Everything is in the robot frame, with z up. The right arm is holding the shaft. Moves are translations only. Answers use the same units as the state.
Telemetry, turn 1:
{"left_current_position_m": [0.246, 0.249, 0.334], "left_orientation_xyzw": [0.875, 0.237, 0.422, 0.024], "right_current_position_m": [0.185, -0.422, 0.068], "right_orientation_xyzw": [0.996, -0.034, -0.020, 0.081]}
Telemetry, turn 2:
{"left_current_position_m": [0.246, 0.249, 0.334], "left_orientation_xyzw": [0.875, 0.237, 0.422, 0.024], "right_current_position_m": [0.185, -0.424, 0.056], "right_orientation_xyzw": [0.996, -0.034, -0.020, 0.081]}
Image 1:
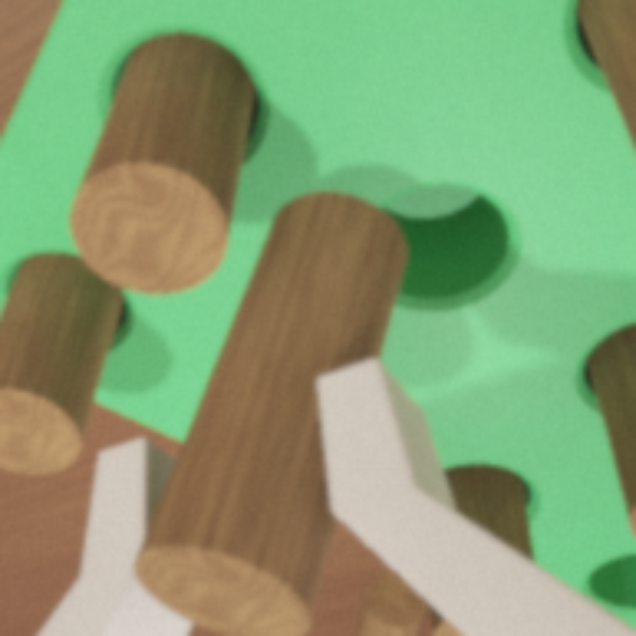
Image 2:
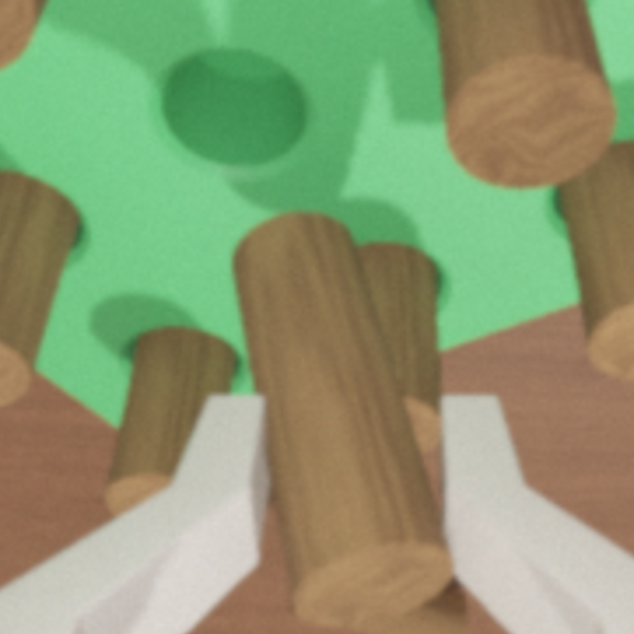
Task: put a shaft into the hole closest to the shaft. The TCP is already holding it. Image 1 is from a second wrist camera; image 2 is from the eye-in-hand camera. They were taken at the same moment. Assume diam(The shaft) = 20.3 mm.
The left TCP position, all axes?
[0.246, 0.249, 0.334]
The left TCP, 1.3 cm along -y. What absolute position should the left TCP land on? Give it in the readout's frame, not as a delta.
[0.246, 0.236, 0.334]
